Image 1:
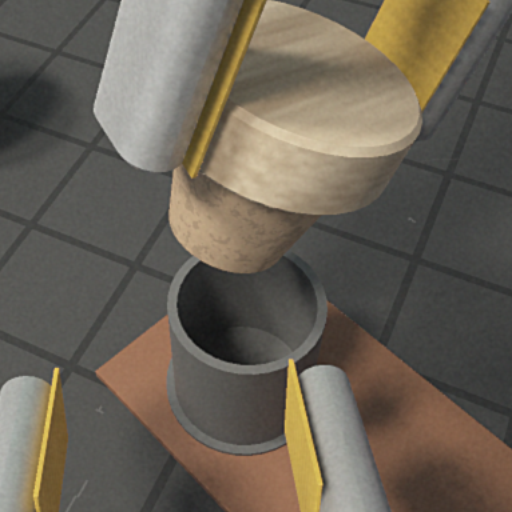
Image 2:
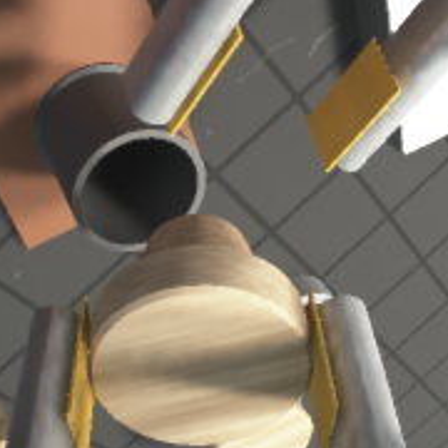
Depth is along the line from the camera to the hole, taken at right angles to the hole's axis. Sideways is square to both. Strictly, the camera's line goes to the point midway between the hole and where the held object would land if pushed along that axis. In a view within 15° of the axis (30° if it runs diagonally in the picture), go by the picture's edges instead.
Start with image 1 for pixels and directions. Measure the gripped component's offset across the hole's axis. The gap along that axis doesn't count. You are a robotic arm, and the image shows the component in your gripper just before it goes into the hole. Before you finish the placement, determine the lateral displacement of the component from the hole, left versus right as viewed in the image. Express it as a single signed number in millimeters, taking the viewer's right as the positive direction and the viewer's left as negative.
-4.2 mm
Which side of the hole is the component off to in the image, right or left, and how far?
Left, 4.2 mm
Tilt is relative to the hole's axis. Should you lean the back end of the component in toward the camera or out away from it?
toward
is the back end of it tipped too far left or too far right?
right
